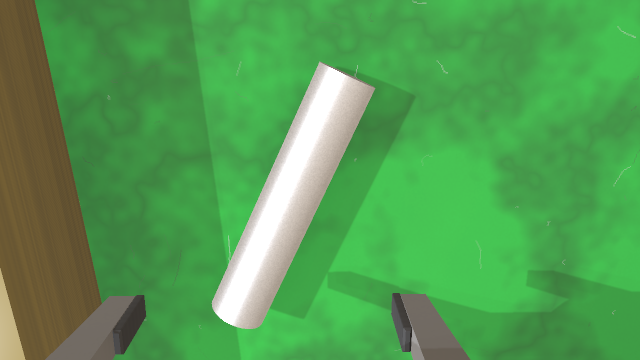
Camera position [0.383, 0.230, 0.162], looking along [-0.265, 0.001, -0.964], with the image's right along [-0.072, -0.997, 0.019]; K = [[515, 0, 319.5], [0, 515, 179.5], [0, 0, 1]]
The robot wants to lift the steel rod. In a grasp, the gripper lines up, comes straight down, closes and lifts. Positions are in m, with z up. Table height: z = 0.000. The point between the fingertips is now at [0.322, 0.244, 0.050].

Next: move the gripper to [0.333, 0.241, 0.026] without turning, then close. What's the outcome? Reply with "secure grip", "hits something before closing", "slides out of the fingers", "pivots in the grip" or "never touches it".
never touches it

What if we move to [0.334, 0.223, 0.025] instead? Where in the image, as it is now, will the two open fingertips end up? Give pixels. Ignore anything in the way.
[243, 214] and [452, 213]

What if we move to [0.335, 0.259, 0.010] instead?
[130, 205] and [322, 204]

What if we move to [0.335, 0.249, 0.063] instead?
[94, 281] and [376, 279]
